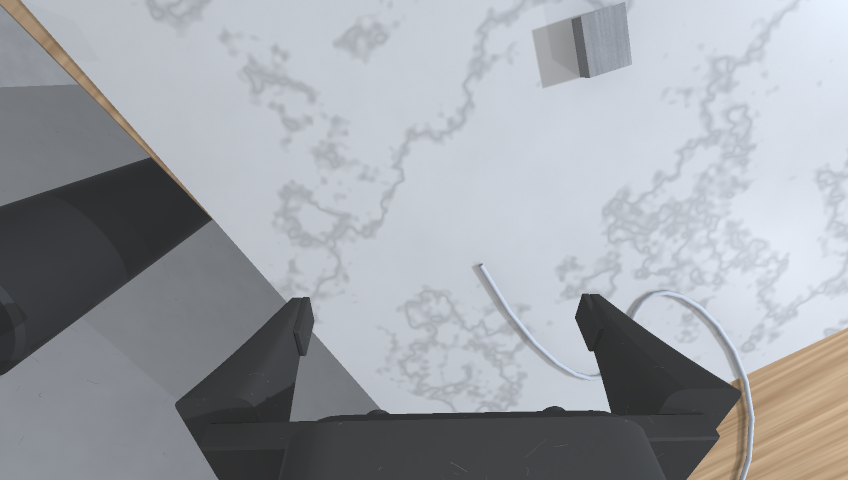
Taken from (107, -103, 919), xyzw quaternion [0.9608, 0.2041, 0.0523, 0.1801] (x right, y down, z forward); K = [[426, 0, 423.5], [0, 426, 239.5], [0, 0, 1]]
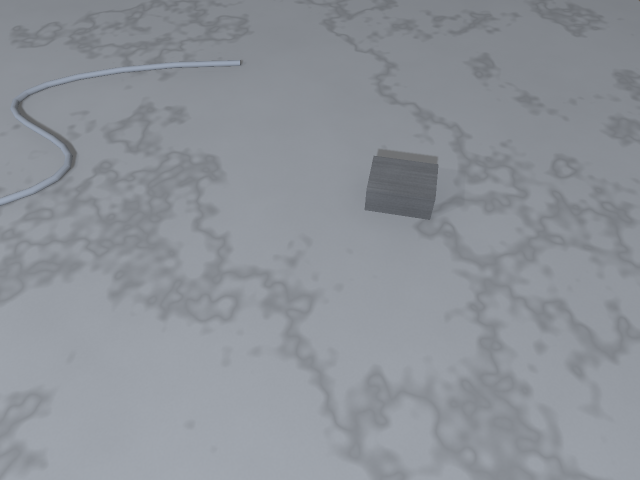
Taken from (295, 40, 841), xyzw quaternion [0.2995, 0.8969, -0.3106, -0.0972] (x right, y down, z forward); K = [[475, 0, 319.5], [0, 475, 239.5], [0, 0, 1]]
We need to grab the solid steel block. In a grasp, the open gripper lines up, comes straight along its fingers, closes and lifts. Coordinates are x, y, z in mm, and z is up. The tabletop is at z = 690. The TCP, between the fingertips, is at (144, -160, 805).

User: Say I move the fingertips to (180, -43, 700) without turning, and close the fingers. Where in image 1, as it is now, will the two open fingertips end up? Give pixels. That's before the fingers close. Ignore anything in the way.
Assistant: (520, 13) and (696, 14)

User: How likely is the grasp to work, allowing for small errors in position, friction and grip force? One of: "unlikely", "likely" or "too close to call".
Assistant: too close to call
